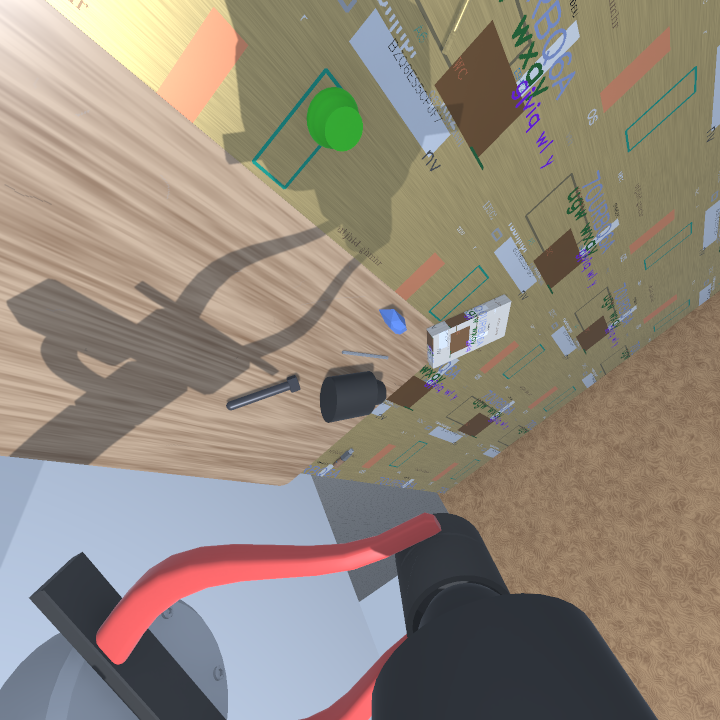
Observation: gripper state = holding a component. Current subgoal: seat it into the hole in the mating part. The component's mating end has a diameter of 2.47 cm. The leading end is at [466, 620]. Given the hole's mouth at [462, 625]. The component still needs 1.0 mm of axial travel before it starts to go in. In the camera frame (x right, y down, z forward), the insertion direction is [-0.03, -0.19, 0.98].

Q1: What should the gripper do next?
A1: Tilt the component's rear end 2° to the far side, pivoting on its leading end. Shift the component 1 mm left and 2 mm to the far side. Then slide it straight in.
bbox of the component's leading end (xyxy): [425, 583, 507, 655]
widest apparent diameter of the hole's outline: 101 px
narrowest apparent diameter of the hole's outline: 85 px
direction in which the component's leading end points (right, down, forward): [0.01, -0.16, 0.99]
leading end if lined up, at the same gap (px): [463, 628]
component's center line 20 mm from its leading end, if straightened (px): [493, 701]
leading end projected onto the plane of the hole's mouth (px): [465, 617]
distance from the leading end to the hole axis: 2 mm
